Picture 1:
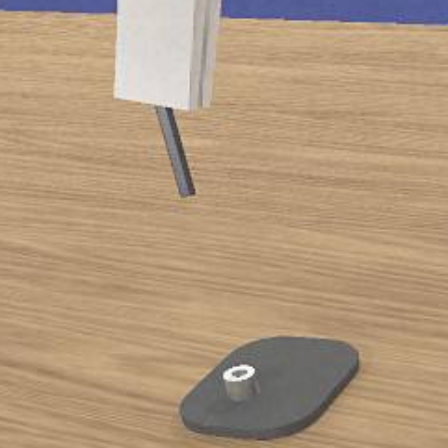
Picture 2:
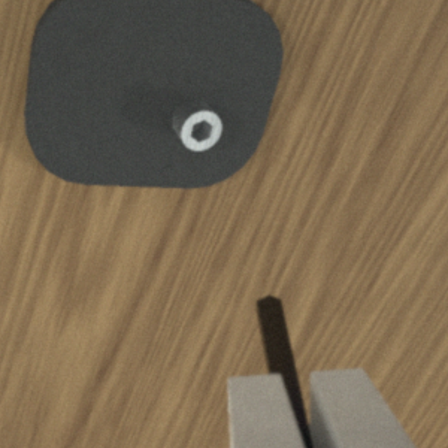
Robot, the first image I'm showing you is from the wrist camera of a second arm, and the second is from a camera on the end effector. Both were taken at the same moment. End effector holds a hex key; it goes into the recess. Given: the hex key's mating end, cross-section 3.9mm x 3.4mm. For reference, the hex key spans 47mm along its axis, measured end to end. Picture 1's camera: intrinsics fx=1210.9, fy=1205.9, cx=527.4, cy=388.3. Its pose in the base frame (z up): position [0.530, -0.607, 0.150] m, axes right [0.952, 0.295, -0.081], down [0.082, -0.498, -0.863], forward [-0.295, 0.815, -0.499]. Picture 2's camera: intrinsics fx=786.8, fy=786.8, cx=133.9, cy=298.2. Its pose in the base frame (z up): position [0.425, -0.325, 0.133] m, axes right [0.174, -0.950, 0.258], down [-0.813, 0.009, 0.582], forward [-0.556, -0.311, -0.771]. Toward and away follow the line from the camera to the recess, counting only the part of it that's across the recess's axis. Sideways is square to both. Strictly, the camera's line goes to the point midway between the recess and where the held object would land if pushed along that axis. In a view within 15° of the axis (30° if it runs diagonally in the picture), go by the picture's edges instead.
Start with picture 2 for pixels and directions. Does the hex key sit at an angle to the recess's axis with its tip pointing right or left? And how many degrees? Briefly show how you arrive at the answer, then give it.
Tip at (268, 303)
10 mm back along its center line: (279, 359)
If it were straight, that would be at (298, 349)
The difference has a component of 21.3 px left
At about 7.78 px/mm, that's 21.3 / 7.78 = 2.7 mm
Its back end leans asin(2.7 / 10) = 16° that way, so its tip points right
=> Right, 16°
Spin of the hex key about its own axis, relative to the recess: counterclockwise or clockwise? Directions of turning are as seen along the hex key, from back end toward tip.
Counterclockwise
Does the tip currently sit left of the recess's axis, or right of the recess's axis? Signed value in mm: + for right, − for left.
-7.2
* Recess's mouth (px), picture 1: (239, 373)
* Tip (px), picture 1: (188, 195)
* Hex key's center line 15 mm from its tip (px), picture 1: (170, 132)
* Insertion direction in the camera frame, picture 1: [0.08, 0.86, 0.50]
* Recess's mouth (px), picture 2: (201, 131)
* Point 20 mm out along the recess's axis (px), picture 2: (241, 183)
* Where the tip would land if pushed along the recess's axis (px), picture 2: (172, 159)
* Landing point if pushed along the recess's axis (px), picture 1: (227, 363)
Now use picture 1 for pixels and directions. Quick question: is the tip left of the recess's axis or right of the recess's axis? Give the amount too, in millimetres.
Left, 2.2 mm
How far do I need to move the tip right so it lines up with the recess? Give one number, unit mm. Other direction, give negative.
2.2
